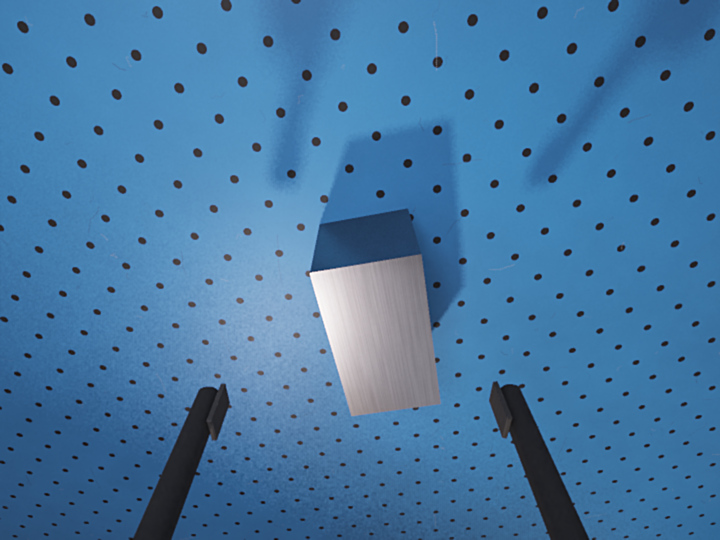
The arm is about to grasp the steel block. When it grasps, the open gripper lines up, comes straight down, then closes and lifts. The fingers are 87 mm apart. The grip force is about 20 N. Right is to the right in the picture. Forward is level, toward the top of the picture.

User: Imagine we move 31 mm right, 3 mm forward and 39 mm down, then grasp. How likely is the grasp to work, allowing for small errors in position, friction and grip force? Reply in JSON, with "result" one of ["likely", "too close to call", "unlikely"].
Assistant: {"result": "too close to call"}

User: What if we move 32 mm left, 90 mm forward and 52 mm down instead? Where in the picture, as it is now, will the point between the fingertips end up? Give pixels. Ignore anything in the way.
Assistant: (261, 78)

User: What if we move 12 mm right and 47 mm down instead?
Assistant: (386, 309)

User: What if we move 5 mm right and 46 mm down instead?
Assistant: (370, 309)

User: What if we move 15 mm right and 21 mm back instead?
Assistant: (402, 433)

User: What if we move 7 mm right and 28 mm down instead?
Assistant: (377, 337)

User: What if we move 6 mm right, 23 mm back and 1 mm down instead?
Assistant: (376, 433)

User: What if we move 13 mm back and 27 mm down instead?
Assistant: (359, 363)
